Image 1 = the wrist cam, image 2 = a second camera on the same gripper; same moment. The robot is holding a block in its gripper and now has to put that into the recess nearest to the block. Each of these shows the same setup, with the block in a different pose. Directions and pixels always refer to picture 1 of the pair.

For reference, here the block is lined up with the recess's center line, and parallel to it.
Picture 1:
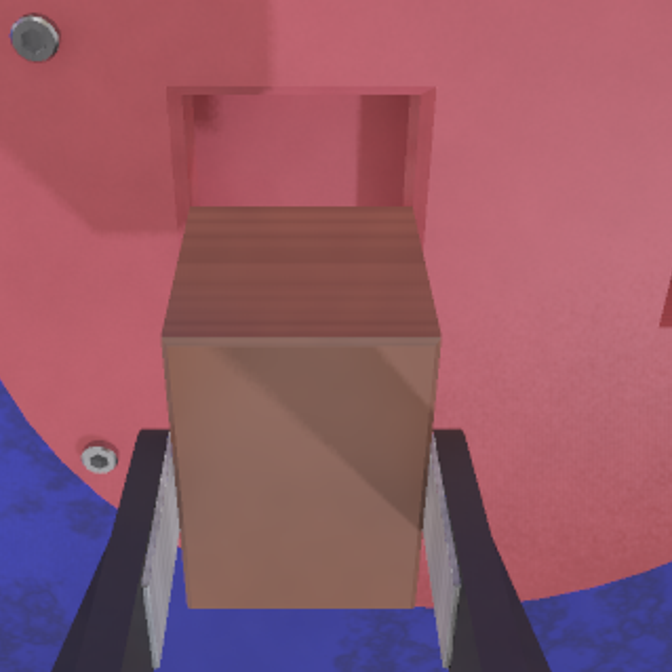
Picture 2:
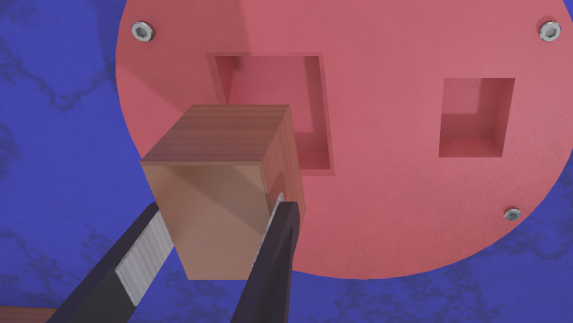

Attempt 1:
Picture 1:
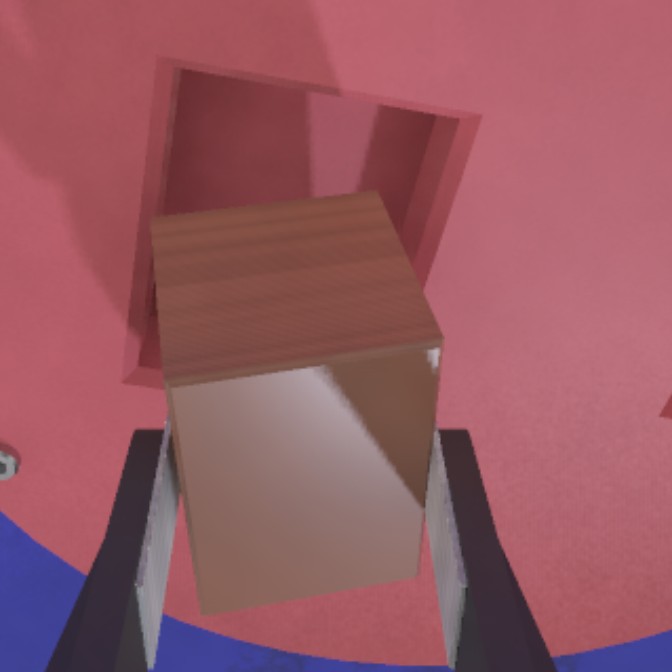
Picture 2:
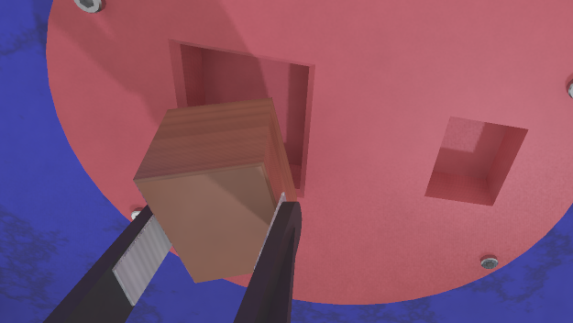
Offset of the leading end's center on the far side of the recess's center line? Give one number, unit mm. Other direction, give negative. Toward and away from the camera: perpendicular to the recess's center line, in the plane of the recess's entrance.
7.4

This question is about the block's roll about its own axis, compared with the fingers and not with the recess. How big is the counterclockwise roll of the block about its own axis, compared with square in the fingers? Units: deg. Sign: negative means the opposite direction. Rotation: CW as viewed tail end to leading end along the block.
1.1
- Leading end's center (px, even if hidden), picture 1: (271, 325)
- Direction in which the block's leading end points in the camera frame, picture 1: [-0.18, -0.58, 0.79]

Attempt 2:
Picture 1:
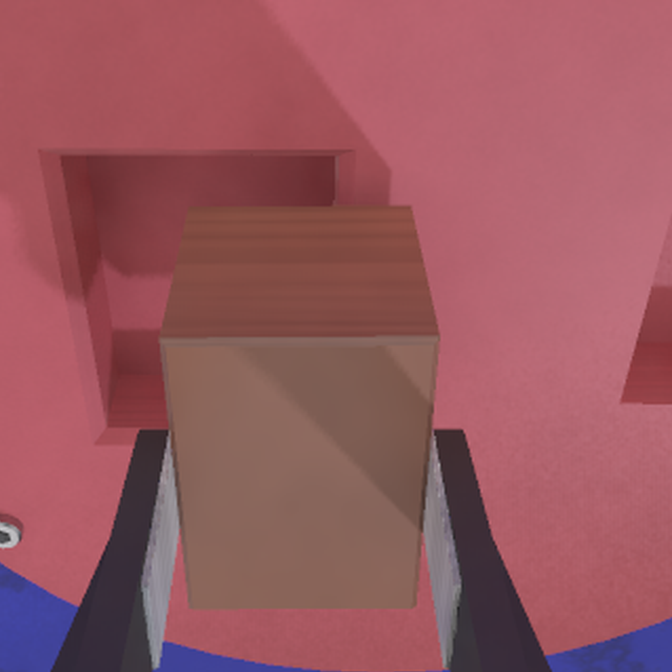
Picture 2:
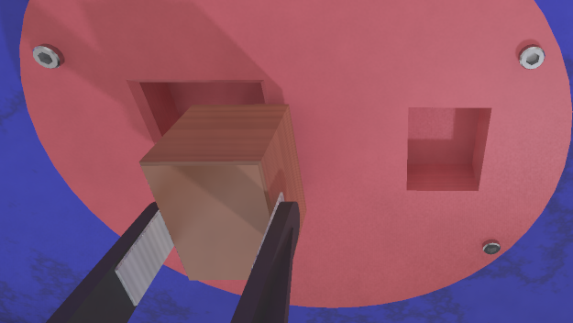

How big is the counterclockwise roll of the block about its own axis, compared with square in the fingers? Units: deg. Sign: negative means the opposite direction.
0.4
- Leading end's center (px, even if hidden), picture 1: (301, 335)
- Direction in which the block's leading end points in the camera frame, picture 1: [0.00, -0.50, 0.87]

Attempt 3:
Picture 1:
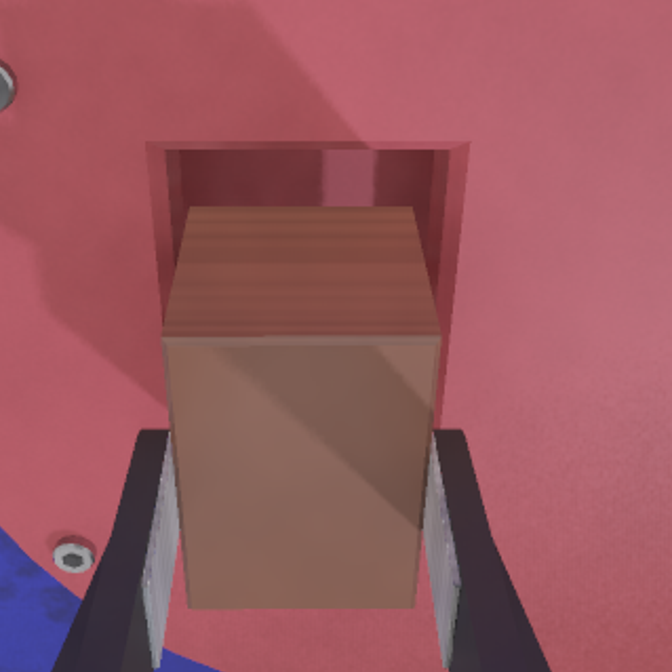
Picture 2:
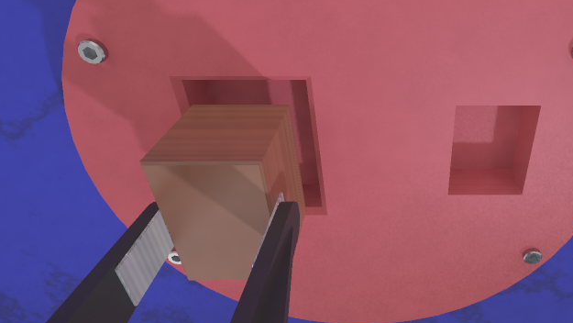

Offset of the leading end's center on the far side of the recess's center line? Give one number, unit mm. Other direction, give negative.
2.4

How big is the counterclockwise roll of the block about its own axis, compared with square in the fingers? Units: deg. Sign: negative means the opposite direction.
0.0
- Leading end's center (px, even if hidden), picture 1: (301, 335)
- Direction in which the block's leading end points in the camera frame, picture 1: [0.00, -0.50, 0.87]
